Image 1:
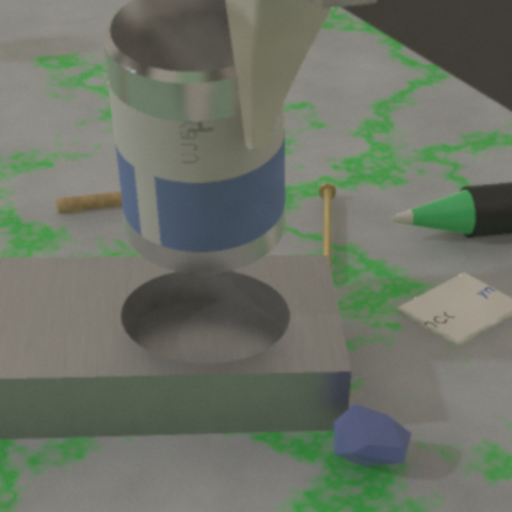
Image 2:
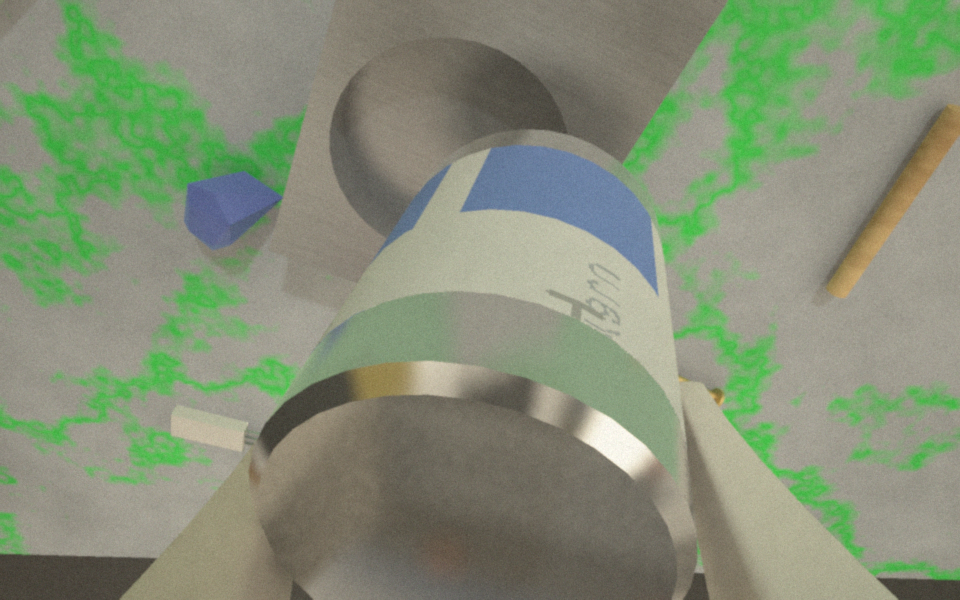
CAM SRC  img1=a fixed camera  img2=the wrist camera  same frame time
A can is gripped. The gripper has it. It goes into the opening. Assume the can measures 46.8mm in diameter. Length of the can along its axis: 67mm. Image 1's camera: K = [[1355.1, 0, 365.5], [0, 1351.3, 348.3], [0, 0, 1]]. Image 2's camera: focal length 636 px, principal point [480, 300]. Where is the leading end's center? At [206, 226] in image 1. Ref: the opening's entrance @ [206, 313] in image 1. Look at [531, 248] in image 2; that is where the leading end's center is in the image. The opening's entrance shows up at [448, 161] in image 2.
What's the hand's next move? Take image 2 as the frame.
Tilt the can's tail end 7° right and 6° to the far side, pivoting on its leading end. Move the can 18.1 mm left and 6.7 mm to the near side. Then push it straight in.
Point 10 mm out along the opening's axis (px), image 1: [206, 284]
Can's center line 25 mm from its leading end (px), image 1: [201, 157]
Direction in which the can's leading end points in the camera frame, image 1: [-0.03, 0.71, 0.70]
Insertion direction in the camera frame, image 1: [-0.07, 0.81, 0.58]
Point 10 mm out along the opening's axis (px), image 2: [443, 185]
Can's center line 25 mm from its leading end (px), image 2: [513, 323]
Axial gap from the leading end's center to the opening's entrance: 17.9 mm
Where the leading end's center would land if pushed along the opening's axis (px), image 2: [532, 199]
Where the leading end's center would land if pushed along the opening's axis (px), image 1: [206, 277]
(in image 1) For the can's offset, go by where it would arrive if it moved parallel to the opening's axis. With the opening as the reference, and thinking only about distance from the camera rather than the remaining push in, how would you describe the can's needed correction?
Closer to the camera
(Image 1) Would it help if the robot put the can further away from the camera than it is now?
No
